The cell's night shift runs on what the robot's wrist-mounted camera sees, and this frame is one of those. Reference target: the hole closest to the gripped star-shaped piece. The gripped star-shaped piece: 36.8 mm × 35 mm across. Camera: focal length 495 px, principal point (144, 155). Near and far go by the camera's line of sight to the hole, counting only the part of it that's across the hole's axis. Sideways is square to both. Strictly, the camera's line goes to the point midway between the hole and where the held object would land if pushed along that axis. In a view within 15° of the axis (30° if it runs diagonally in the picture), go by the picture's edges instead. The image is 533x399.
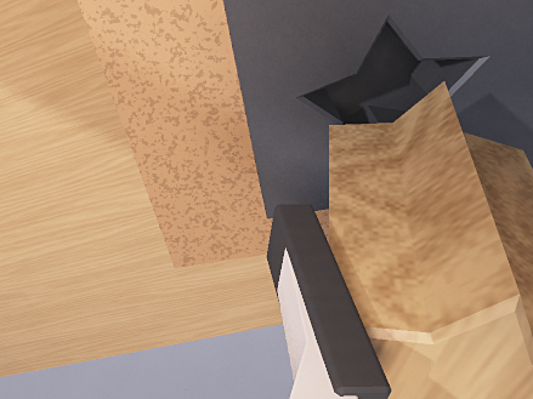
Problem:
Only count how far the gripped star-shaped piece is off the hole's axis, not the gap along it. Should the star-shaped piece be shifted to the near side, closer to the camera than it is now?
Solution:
Yes
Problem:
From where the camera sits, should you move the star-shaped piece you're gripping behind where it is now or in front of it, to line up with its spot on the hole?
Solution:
In front
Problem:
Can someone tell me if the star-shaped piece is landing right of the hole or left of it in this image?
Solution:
It's landing left of it.
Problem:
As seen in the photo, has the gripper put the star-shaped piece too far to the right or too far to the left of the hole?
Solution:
It has put it too far to the left.
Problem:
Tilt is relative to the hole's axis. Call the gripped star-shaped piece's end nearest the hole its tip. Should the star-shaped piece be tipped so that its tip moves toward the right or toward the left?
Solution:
Its tip should move toward the left.
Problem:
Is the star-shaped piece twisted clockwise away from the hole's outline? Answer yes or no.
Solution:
Yes
